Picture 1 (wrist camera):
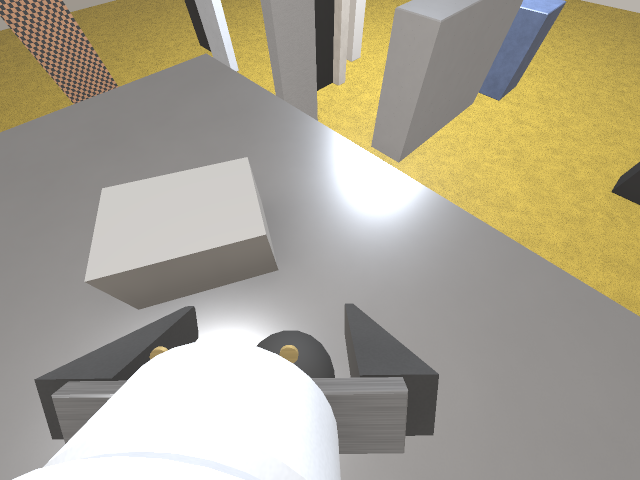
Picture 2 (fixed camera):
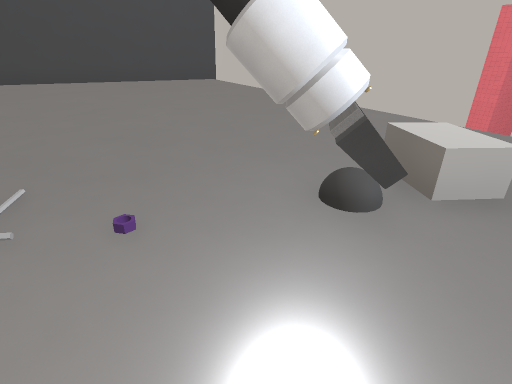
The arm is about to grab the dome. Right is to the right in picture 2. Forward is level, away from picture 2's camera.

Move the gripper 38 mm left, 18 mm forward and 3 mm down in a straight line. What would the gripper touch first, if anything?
Nothing
